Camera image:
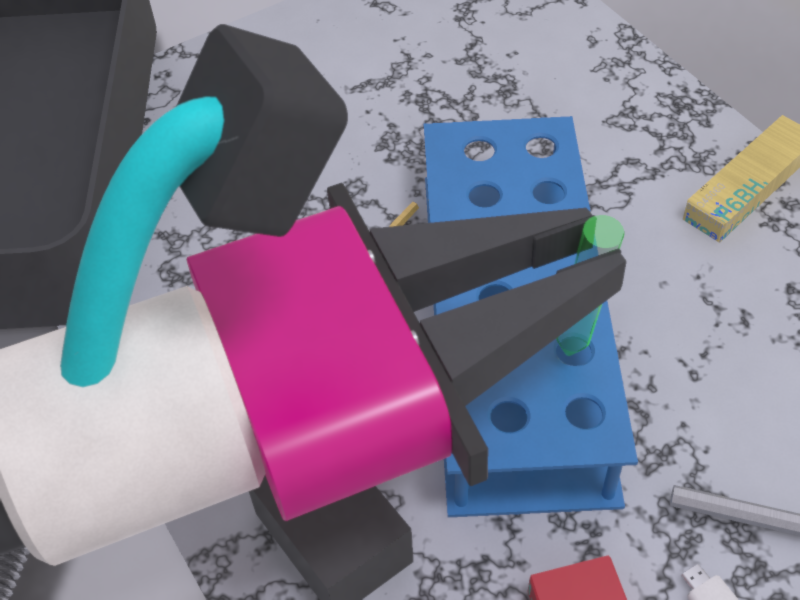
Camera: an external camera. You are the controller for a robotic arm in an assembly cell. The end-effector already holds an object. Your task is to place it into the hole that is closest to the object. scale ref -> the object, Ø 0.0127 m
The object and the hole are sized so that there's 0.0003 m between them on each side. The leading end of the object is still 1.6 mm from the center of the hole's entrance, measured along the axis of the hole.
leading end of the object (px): (568, 352)
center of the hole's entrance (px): (574, 349)
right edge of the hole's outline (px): (591, 352)
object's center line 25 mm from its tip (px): (578, 317)
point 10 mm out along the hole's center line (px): (576, 333)
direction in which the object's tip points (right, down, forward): [-0.01, 0.53, 0.85]
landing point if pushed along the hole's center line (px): (568, 354)
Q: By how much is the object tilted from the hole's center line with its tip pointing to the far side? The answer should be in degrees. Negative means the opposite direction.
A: 4
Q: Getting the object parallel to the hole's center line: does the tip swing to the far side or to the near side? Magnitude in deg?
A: 4° to the near side
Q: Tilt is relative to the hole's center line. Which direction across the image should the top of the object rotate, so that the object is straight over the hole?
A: Left
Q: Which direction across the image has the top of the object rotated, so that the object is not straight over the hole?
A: Right
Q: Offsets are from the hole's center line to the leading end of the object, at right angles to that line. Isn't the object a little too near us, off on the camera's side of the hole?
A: Yes
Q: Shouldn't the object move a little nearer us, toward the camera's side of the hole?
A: No
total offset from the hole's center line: 3.3 mm
